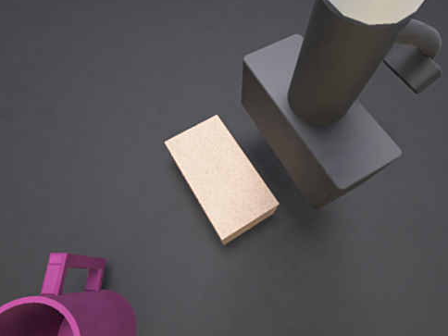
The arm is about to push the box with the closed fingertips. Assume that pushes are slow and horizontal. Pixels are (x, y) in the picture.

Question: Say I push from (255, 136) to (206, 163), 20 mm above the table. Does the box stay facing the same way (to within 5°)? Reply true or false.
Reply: false
